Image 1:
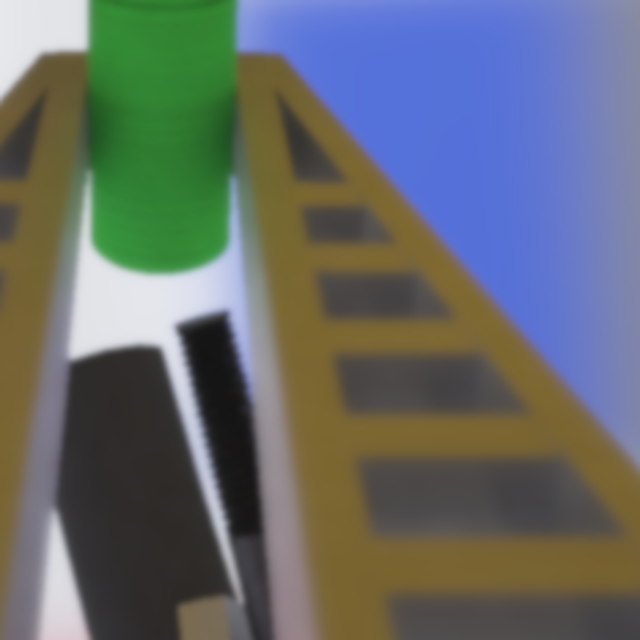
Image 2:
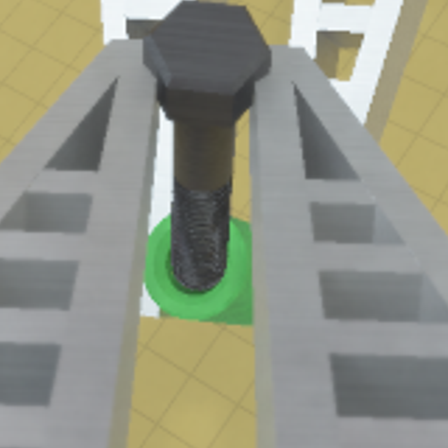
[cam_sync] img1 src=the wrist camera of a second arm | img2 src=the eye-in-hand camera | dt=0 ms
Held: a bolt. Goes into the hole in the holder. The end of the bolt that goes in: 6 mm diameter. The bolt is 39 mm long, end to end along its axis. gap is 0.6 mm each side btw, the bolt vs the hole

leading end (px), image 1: (201, 316)
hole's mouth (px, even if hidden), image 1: (160, 241)
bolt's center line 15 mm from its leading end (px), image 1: (242, 475)
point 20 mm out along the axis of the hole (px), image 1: (158, 423)
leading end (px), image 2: (198, 266)
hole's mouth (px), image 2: (192, 262)
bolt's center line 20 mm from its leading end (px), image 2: (202, 164)
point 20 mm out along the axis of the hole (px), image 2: (123, 247)
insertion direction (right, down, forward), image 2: [0.32, 0.22, 0.92]
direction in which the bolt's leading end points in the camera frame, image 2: [-0.03, 0.61, 0.79]
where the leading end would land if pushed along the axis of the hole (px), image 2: (223, 272)
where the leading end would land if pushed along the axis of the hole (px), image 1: (203, 238)
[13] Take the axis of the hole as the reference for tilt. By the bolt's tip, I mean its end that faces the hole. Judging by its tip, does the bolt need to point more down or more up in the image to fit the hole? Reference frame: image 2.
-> up
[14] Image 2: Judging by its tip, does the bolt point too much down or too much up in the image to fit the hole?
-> down
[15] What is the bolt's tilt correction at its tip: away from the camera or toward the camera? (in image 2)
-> The tip needs 15° toward the camera.
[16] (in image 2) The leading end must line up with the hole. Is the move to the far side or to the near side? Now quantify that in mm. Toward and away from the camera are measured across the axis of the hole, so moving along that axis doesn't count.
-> far side, 4.0 mm
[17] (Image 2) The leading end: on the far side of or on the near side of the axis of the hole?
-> near side
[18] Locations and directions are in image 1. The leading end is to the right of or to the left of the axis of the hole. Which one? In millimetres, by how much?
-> right, 3.9 mm
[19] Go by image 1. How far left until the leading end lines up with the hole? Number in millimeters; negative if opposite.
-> +3.9
